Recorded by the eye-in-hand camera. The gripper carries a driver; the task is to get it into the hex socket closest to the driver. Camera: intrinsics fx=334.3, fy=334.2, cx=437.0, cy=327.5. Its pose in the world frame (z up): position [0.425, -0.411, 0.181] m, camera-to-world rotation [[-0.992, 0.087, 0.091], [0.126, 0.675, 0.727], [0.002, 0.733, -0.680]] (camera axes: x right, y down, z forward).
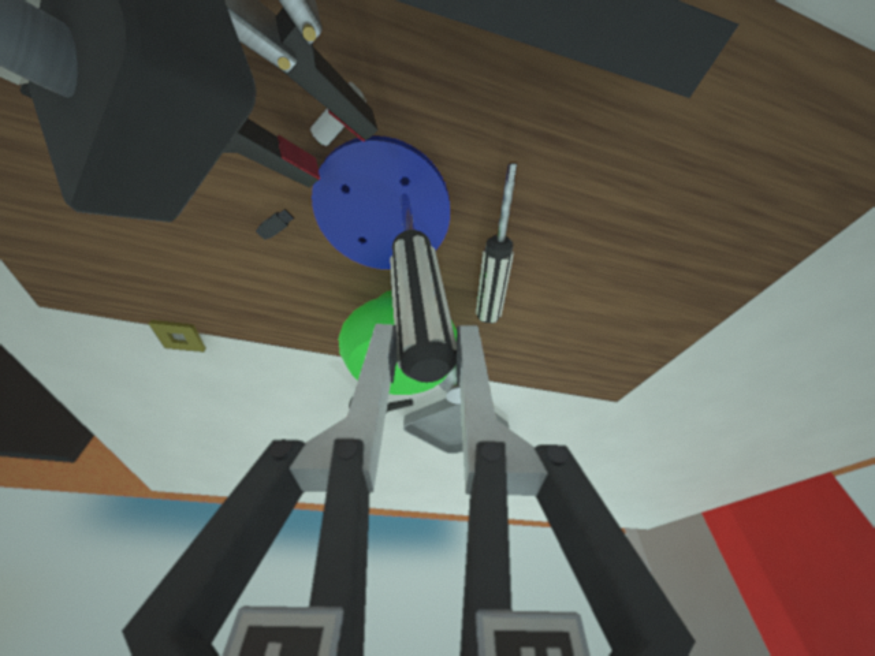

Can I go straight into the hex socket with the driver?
No. Tilt the driver's tail end 7.1 deg left and 2.7 deg away from the camera, pivoting on its tip. Roll it 5.1 deg counterclockwise, as seen from its tail end. Shift the driver 1 mm left and 4 mm towards the camera. Then push it straight in.
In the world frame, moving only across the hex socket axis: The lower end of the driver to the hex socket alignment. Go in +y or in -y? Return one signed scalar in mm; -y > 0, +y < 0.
4
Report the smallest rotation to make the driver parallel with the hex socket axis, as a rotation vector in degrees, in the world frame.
[0, 8, 0]
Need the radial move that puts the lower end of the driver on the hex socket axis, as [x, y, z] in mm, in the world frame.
[-0.2, -4.1, 0.0]
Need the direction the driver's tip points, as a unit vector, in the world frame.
[0.13, 0.00, -0.99]
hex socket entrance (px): (404, 181)
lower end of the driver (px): (404, 197)
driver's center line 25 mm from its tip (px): (407, 218)
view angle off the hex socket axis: 24.0 deg
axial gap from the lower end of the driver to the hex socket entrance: 12 mm
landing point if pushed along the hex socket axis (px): (405, 188)
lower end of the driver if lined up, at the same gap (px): (403, 190)
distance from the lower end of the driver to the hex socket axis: 4 mm
